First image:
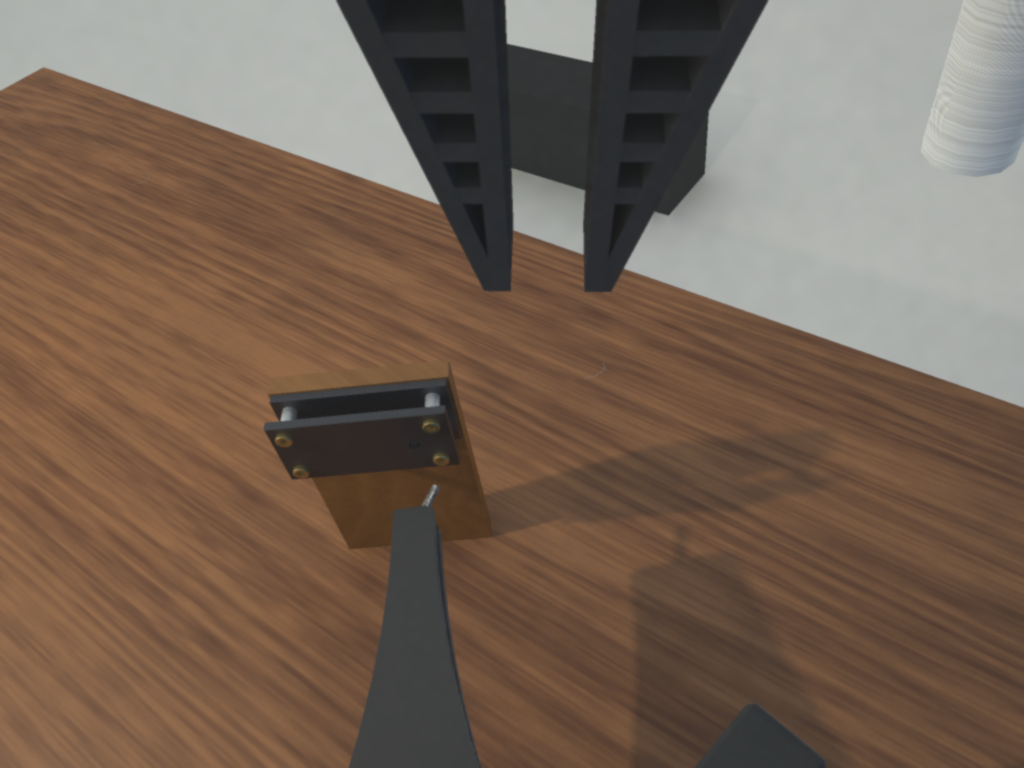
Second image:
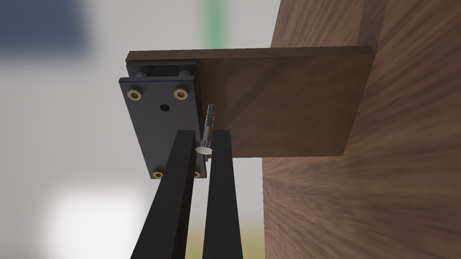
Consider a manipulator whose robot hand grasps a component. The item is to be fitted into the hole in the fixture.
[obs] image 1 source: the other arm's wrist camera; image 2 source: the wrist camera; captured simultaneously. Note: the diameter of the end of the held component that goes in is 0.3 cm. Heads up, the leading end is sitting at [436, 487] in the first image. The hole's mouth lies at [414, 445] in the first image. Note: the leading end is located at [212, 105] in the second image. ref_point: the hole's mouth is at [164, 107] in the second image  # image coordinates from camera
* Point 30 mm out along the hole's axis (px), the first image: [409, 521]
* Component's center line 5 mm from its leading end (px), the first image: [430, 497]
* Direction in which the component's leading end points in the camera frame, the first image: [0.33, -0.65, 0.68]
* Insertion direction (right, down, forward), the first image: [-0.02, -0.75, 0.66]
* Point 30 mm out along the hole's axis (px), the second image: [150, 162]
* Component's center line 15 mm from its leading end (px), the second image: [206, 139]
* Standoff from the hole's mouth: 4 mm
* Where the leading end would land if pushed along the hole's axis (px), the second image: [212, 99]
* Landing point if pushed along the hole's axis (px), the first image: [436, 478]
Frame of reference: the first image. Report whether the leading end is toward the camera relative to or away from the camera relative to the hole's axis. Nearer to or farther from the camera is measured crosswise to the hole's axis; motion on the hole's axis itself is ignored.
Away
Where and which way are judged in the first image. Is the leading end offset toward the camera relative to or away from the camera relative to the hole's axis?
Away
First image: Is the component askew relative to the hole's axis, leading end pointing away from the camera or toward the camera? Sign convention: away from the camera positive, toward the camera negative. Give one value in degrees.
2.4
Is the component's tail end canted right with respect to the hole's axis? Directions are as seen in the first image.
No
